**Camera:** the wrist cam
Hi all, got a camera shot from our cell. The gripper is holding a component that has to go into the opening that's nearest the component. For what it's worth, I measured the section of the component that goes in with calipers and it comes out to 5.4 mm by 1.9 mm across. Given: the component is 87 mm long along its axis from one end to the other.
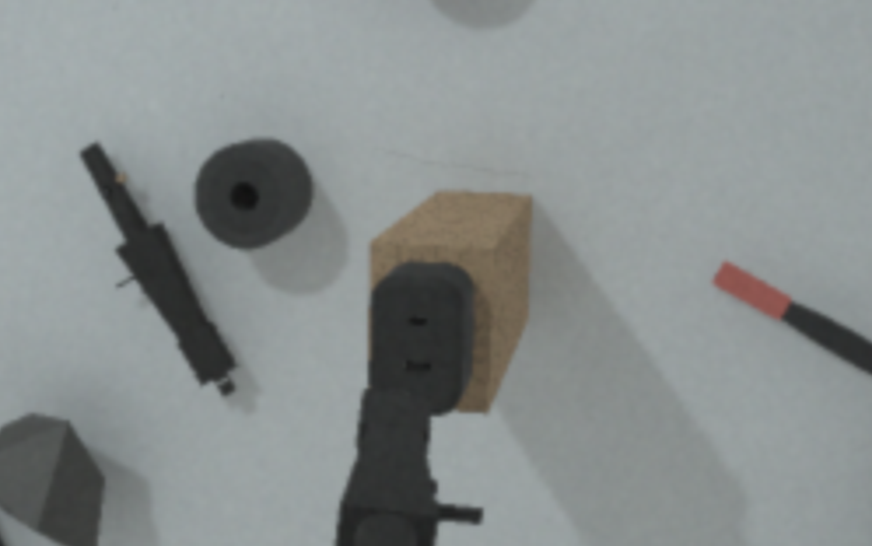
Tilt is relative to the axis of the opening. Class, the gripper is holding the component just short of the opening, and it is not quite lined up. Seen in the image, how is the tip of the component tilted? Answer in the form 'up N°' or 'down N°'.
up 6°

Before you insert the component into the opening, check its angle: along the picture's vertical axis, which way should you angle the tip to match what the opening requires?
Down

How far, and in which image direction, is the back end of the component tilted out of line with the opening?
10° to the right

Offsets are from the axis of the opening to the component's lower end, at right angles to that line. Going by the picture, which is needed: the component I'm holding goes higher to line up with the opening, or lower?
lower

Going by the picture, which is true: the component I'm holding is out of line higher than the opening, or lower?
higher
